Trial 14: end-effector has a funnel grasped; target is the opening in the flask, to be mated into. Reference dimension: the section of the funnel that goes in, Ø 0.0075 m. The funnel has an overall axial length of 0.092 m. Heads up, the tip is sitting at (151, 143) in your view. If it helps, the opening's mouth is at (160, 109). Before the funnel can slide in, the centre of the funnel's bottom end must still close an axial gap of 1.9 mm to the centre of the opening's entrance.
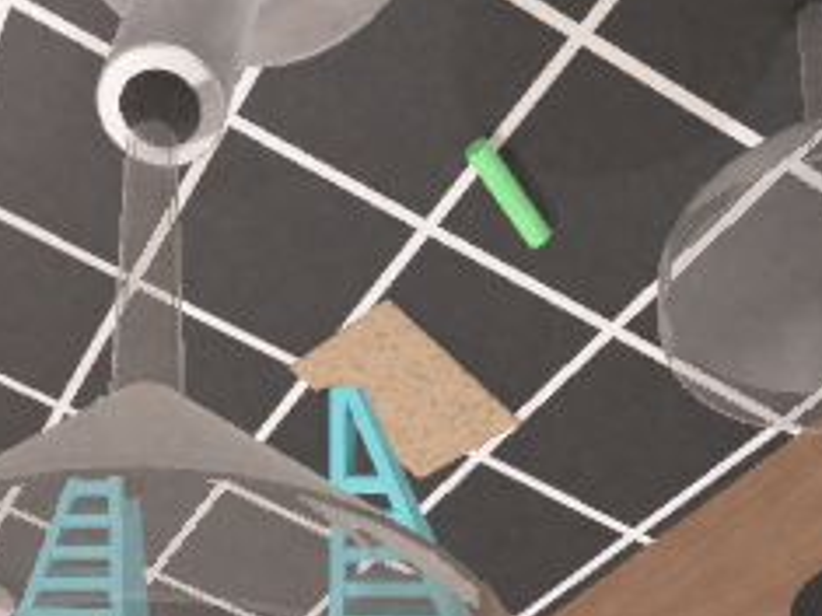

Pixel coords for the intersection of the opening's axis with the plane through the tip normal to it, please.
(156, 118)
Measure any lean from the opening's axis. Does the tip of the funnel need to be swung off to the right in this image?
Yes.
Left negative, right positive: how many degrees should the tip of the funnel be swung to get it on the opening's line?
10°
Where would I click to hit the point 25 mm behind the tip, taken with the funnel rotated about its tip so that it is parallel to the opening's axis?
(104, 282)
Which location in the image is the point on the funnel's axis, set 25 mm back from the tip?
(149, 282)
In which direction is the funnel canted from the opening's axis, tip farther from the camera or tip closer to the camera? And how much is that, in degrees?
4° farther
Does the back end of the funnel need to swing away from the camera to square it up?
Yes
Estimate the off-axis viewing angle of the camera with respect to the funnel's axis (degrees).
33
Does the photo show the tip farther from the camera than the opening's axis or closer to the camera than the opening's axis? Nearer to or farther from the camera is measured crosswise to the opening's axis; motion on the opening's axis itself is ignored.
Farther
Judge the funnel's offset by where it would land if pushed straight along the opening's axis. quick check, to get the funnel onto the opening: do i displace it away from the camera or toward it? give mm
toward the camera, 3.3 mm
